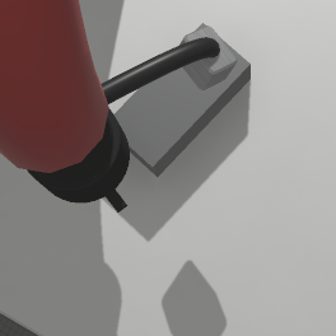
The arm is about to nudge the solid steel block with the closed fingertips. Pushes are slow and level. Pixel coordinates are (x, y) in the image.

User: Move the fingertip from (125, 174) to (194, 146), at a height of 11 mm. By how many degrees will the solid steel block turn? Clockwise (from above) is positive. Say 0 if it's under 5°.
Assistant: -17
